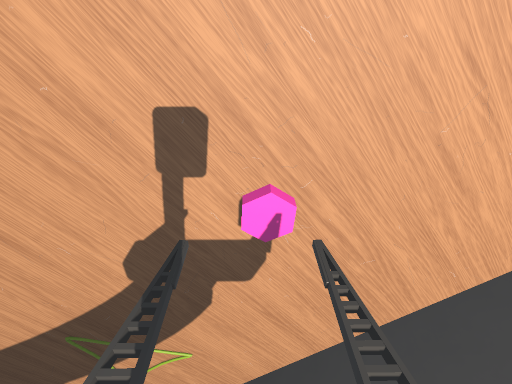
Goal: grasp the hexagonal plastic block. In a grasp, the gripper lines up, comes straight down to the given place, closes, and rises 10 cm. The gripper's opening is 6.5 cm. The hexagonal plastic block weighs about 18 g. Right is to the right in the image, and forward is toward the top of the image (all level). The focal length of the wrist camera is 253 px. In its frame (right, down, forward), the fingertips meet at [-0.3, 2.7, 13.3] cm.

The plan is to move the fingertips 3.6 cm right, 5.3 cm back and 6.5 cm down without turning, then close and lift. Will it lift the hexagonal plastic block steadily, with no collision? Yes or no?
No

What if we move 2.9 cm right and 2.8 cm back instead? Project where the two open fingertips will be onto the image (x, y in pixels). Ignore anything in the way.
[244, 278] and [356, 278]

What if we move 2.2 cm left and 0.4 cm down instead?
[148, 238] and [270, 238]
